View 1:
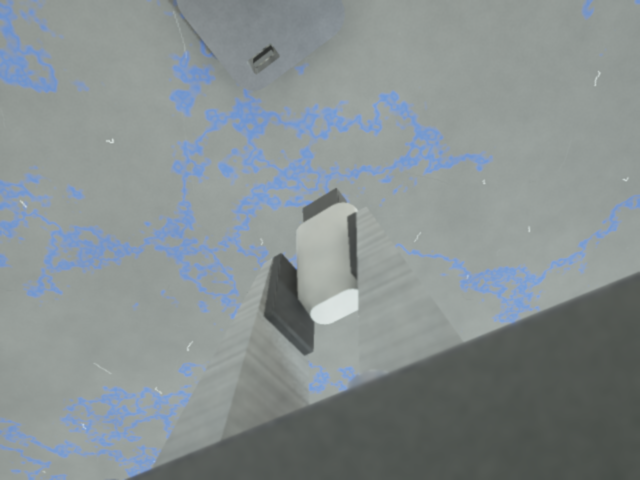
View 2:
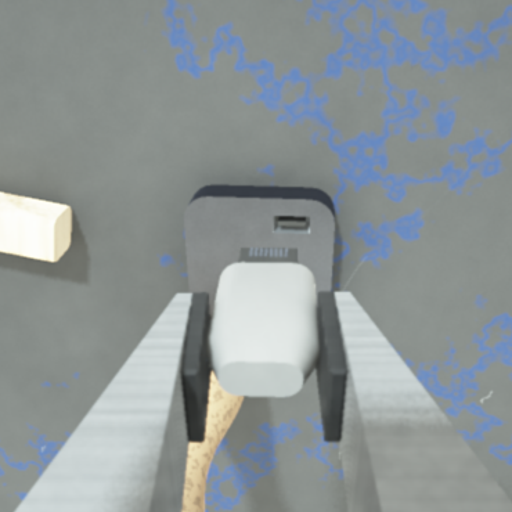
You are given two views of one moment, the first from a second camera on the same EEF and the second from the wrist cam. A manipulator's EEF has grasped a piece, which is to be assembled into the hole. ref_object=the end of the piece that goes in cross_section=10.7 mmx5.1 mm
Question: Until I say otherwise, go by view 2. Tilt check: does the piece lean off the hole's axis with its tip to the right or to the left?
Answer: Left
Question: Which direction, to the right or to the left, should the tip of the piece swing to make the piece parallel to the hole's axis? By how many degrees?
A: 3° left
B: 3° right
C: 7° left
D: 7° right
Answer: B
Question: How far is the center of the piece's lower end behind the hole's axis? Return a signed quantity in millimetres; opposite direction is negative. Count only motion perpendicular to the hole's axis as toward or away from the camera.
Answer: -24
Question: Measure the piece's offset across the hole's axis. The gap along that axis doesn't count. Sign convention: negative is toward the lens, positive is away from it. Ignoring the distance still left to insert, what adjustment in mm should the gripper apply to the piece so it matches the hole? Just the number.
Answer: 24
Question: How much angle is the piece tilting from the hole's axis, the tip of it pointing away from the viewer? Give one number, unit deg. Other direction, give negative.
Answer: 1
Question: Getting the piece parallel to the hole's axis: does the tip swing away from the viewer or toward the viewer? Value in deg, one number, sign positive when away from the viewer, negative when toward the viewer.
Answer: -1
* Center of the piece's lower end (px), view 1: [324, 204]
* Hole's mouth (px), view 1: [263, 59]
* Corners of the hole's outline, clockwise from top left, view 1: [245, 61], [270, 42], [280, 56], [255, 75]
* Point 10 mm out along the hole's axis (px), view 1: [263, 66]
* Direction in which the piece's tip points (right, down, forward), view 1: [-0.07, -0.60, 0.80]
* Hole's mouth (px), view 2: [291, 224]
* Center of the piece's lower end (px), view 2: [269, 259]
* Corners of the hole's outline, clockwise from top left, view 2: [273, 215], [310, 216], [309, 234], [273, 232]
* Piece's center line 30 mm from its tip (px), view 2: [262, 349]
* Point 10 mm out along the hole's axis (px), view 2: [289, 238]
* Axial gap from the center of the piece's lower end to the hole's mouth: 73 mm
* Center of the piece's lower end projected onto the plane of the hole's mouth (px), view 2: [291, 148]
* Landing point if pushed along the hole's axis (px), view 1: [302, 110]
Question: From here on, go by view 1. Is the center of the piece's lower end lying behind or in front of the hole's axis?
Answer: Behind
